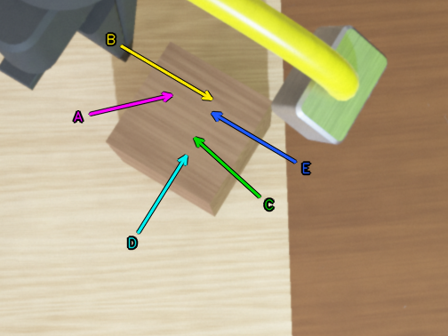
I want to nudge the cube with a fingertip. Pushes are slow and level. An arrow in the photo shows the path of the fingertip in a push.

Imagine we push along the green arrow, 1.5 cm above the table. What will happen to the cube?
It slides along with almost no turn.
